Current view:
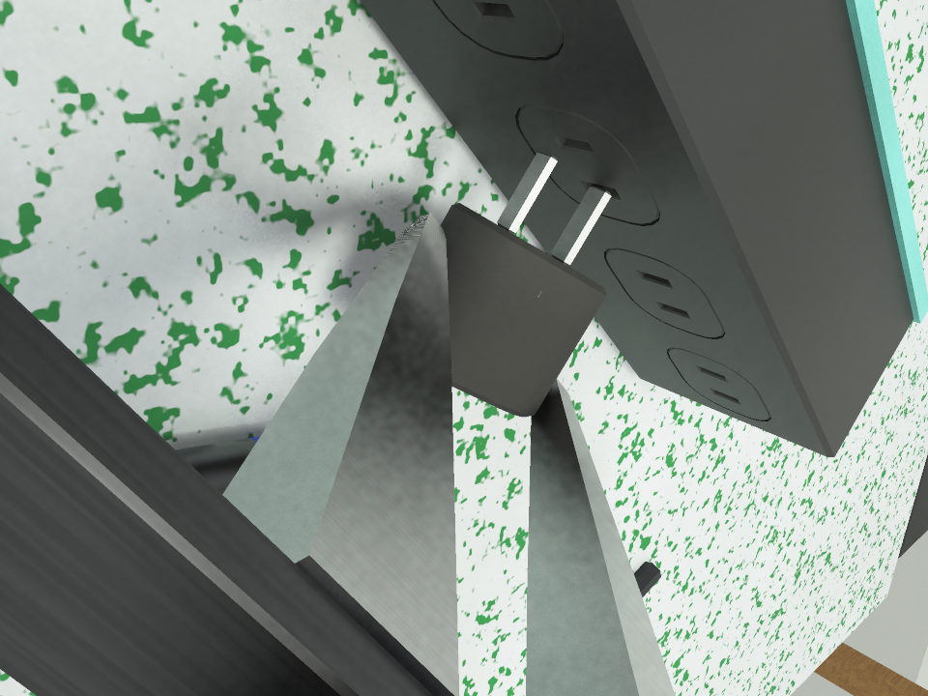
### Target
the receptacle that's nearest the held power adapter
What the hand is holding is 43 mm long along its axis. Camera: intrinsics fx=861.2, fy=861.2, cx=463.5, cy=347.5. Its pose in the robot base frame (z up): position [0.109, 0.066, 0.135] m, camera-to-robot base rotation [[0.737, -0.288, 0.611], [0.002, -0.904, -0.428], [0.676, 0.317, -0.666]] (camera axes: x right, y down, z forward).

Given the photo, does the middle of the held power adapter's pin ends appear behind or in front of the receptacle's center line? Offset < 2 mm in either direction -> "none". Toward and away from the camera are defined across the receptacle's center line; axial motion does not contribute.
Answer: none
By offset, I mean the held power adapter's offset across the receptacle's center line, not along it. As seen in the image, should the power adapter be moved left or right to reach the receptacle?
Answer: Right
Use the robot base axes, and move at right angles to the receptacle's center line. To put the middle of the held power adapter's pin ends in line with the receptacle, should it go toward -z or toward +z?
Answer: +z
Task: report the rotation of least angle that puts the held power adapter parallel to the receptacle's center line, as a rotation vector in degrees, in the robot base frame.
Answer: [-6, 7, -16]
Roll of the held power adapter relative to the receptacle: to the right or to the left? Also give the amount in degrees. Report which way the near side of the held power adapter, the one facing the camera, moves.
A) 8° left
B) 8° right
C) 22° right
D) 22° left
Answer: D
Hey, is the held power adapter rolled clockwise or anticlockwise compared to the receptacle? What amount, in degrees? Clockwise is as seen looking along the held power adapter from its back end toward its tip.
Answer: 22° anticlockwise
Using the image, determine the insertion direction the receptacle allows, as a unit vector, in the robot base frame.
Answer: [0.75, 0.66, 0.00]
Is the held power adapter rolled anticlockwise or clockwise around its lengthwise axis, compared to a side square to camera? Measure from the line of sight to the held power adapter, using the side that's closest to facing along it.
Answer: clockwise
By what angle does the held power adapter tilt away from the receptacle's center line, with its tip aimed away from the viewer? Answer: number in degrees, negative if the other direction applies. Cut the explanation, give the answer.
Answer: -18
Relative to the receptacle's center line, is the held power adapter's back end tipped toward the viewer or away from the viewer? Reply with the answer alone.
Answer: away
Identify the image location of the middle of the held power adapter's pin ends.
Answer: (575, 172)
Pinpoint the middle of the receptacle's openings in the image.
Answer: (587, 168)
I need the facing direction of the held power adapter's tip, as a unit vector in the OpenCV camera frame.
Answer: [0.50, -0.85, -0.14]
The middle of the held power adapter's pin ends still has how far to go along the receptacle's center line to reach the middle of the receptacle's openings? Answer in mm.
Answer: 2.1 mm
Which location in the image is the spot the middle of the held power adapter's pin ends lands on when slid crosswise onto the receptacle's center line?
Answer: (581, 177)
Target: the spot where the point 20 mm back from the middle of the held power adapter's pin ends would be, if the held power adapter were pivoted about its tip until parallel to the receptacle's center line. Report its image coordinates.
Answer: (515, 261)
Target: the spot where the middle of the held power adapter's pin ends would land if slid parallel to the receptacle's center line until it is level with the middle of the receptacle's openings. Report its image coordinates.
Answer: (581, 163)
